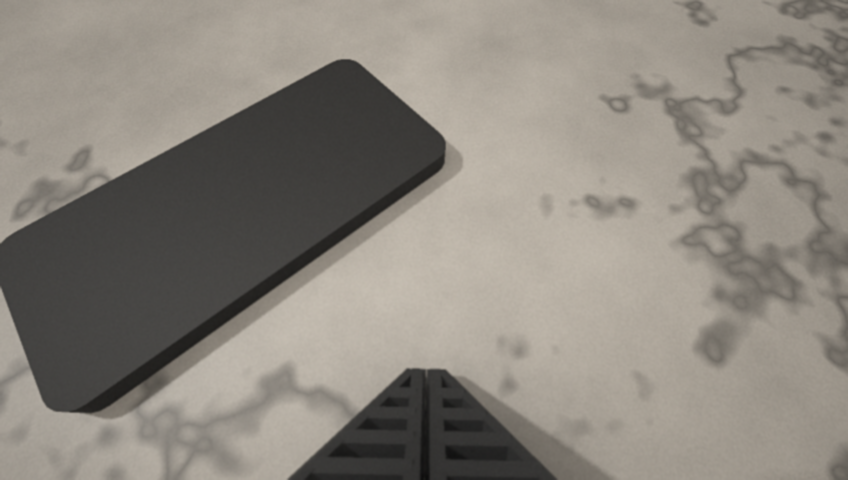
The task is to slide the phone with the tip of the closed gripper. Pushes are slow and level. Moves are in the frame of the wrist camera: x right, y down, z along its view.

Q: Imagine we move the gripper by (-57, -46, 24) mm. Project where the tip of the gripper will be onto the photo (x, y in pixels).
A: (256, 213)

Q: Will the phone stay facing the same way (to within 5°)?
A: Yes.

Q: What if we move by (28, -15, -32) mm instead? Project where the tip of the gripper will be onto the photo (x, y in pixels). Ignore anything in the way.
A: (577, 359)
